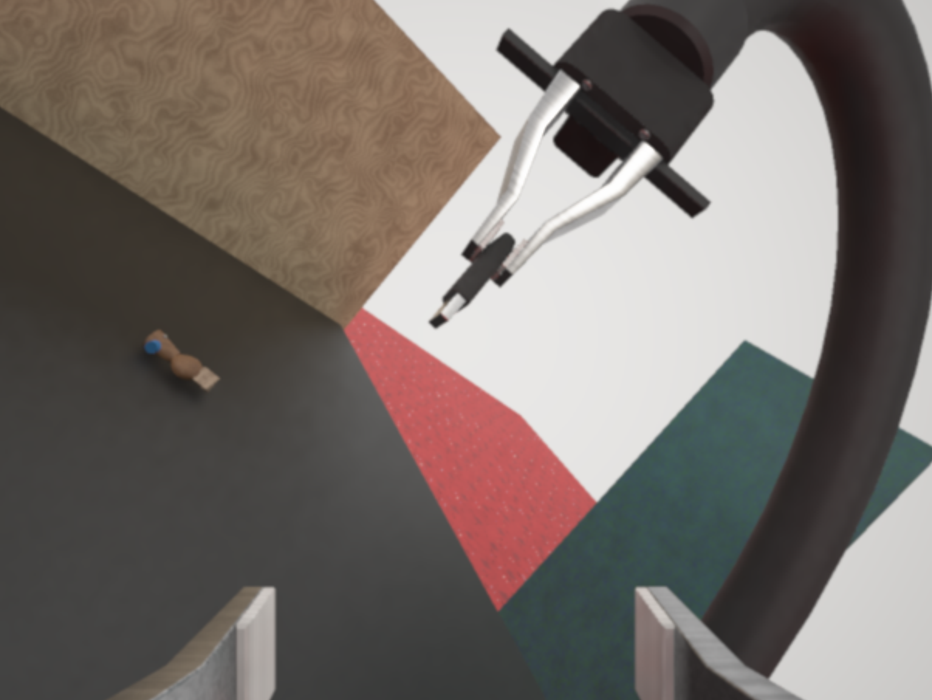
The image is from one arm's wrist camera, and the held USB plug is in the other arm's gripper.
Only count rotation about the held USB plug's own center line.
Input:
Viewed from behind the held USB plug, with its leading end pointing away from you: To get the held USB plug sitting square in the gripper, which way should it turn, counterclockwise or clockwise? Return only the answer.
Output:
clockwise

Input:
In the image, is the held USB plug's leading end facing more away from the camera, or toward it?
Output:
toward

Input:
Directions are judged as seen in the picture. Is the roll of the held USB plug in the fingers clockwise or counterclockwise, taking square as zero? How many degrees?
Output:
9° clockwise
